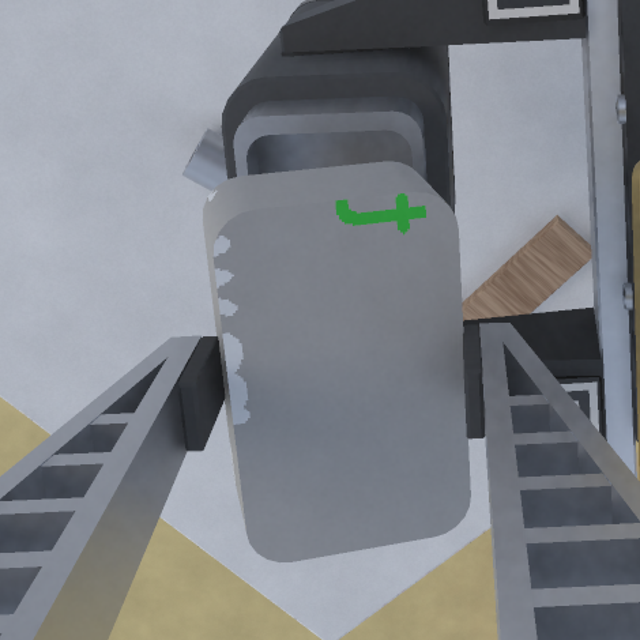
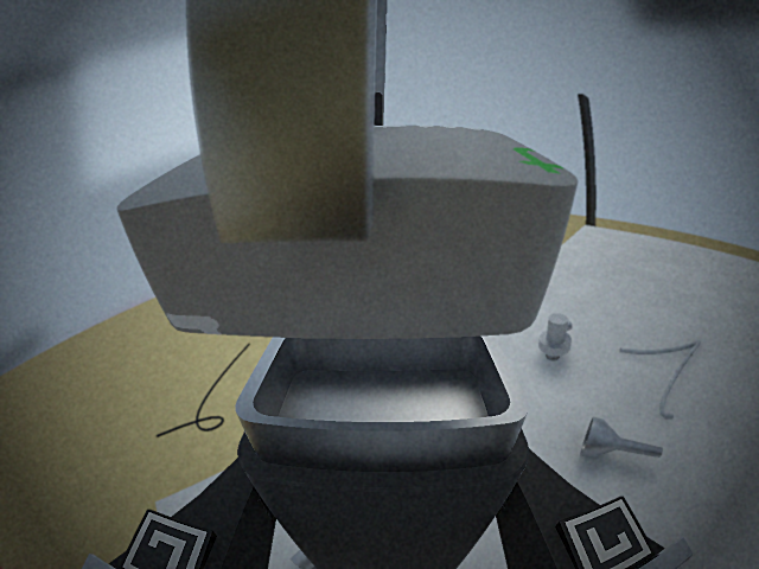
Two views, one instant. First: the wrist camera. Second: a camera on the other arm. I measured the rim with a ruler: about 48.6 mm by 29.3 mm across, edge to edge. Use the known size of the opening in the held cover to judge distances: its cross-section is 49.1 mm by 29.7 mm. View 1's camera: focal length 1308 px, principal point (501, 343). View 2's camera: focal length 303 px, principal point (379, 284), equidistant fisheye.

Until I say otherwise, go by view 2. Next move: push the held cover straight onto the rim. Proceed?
No. Tilt the held cover's tail end 14.1° away from the viewer, pivoting on its leading end. Move the held cover 4.7 mm to the right and 0.6 mm toward the viewer. Then slide it straight on.

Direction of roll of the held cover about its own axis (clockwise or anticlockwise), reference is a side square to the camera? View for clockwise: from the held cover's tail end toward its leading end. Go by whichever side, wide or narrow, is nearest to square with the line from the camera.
Clockwise

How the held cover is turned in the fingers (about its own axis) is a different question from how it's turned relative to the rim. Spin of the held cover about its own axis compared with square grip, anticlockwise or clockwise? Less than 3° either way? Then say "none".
none
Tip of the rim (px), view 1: (338, 263)
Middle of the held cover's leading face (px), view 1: (328, 338)
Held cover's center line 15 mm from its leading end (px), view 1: (346, 376)
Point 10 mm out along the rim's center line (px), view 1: (333, 284)
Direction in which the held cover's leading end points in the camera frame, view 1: [-0.28, -0.35, 0.89]
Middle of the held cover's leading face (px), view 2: (346, 261)
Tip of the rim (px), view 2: (381, 368)
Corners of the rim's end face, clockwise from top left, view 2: (278, 326), (488, 324), (536, 418), (227, 418)
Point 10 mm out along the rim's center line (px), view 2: (379, 321)
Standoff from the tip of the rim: 20.5 mm
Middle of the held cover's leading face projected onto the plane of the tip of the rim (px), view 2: (355, 368)
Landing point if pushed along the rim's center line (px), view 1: (339, 291)
